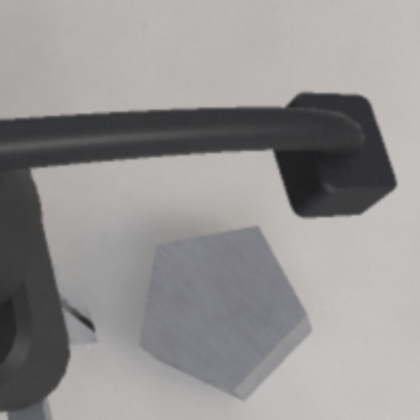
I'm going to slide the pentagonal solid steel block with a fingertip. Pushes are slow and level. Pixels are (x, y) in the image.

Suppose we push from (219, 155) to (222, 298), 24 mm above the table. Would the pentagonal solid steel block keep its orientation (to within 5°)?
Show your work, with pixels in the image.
In the image, it goes mostly down.
The center of mass is at (225, 312).
The push's line passes through the center of mass.
Pushing down, through the center of mass, slides it with almost no turn.
Answer: Yes
